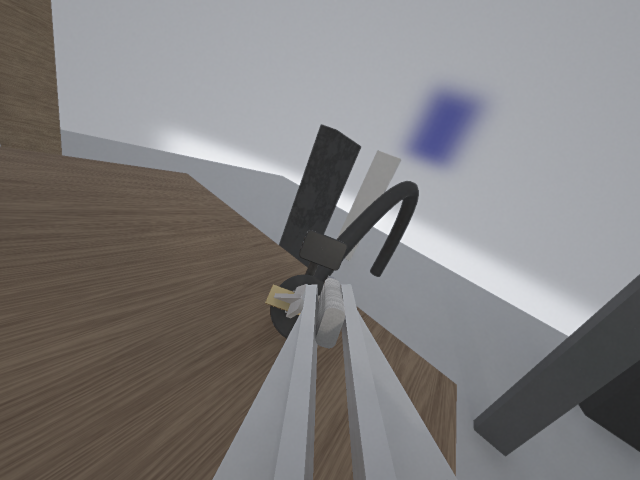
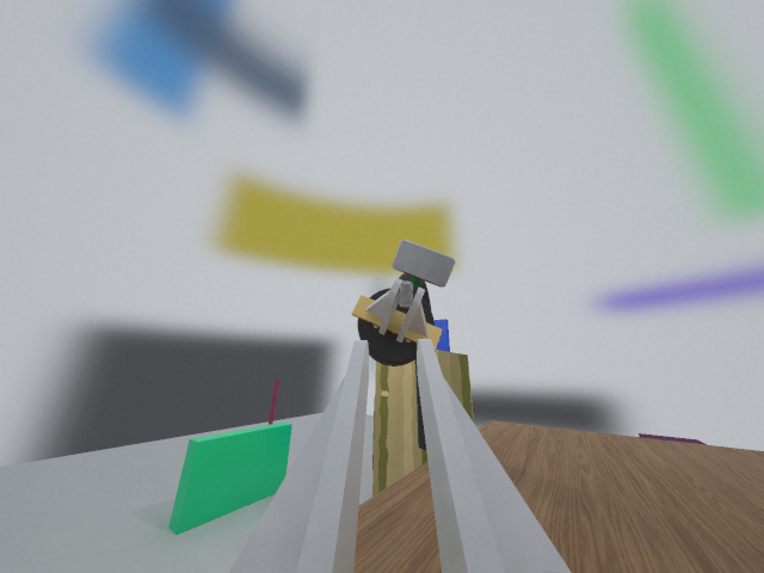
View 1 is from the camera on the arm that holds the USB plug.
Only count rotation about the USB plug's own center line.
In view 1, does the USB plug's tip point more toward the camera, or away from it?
away
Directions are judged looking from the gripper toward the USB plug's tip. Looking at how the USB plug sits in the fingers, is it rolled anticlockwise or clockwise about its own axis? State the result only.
clockwise
